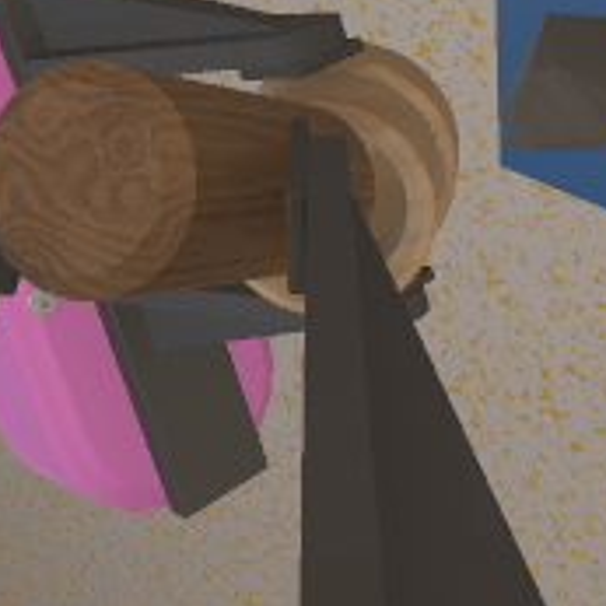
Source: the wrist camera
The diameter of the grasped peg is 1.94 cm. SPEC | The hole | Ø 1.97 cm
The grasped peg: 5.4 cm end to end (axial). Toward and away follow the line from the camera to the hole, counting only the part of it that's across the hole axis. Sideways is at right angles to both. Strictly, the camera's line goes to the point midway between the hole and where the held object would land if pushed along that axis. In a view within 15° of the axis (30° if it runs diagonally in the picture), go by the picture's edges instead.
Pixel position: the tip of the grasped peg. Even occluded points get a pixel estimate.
[299, 188]
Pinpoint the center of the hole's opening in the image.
[322, 213]
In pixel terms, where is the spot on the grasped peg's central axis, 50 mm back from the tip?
[95, 180]
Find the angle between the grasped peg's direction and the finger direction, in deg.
35.3°
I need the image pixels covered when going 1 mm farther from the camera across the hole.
8.0
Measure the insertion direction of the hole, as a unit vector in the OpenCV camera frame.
[0.14, -0.28, 0.95]
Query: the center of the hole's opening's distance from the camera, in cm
16.7 cm
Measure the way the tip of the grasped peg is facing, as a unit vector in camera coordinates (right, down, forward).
[0.32, 0.03, 0.95]
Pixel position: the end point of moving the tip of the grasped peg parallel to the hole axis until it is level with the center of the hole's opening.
[302, 181]
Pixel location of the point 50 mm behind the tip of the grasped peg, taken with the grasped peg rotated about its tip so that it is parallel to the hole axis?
[207, 374]
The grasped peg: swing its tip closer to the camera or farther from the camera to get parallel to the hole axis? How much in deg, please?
closer, 12.0°
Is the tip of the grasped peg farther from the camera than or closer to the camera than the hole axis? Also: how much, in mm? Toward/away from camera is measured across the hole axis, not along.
closer, 2.6 mm
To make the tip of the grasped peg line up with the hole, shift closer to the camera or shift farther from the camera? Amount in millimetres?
farther, 2.6 mm
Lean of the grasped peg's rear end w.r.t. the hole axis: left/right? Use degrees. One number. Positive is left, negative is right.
17.2
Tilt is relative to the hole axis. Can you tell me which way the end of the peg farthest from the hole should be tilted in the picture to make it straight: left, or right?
Right
